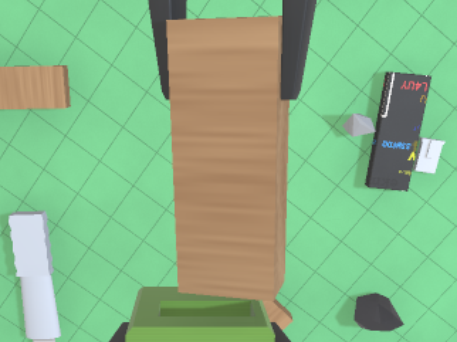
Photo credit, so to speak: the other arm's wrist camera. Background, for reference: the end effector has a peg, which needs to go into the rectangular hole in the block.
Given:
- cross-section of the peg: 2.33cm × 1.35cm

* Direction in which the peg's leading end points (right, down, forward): [0.03, 0.91, 0.41]
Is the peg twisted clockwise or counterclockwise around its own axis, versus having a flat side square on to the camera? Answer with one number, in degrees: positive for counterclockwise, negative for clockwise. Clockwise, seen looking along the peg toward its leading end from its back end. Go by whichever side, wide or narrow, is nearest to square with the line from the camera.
-15
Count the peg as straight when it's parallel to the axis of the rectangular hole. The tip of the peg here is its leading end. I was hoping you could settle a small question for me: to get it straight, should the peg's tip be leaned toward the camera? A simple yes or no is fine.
Yes
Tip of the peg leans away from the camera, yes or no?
Yes
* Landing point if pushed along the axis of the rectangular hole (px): x=231, y=311
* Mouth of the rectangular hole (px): x=206, y=308
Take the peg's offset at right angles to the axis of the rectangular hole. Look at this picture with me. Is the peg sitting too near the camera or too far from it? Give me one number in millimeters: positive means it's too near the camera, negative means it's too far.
+2.3 mm
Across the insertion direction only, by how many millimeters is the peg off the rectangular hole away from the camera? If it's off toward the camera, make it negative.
-2.3 mm
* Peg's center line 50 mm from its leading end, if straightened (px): x=236, y=69
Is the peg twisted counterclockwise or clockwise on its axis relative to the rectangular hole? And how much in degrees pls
Clockwise, 19 degrees
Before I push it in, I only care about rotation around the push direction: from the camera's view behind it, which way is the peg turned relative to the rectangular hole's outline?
Clockwise
